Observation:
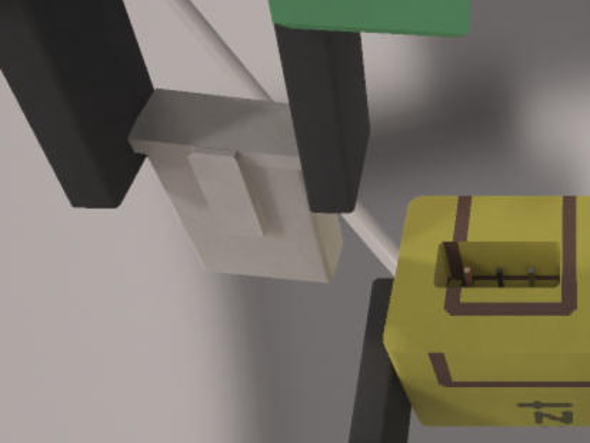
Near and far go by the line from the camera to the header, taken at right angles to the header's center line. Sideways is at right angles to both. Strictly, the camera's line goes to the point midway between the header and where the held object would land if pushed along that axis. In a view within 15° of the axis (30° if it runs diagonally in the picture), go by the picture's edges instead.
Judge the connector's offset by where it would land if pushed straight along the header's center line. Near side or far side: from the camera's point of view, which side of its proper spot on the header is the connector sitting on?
Far side
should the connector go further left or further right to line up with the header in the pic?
further right
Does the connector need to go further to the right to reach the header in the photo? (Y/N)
Y
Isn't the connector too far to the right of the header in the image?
No
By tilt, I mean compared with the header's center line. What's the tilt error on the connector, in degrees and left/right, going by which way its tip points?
7° left
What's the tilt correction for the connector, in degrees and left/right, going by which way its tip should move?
7° right
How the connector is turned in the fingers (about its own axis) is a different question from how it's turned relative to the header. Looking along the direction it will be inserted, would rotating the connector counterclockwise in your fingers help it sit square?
Yes
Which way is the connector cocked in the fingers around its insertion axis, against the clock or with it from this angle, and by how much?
With the clock, 6°
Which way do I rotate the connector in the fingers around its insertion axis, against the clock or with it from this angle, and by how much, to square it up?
Against the clock, 6°
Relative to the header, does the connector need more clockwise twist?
No.
